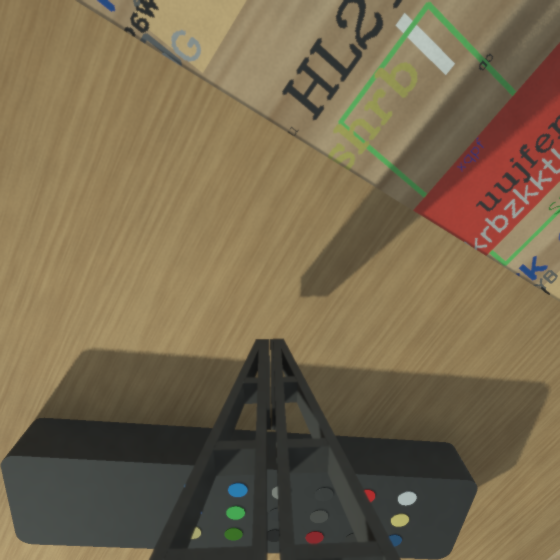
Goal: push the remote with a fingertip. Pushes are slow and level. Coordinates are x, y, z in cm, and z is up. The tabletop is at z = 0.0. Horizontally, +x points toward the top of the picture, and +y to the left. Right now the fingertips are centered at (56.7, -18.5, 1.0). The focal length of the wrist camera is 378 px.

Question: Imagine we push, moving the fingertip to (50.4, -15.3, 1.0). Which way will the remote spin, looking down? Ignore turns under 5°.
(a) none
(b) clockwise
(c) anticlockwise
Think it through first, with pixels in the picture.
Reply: The push goes from (269, 347) to (190, 487).
In the picture, it goes mostly down.
The center of mass is at (247, 491).
The push's line passes left of the center of mass.
Pushing down, left of the center of mass, turns it counterclockwise.
Answer: c

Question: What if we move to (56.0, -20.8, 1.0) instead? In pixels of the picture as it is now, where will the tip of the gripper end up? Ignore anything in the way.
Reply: (337, 364)

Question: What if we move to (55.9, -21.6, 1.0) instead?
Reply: (360, 364)

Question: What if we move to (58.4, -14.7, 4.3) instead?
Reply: (102, 365)

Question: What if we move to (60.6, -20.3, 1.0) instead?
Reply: (326, 232)
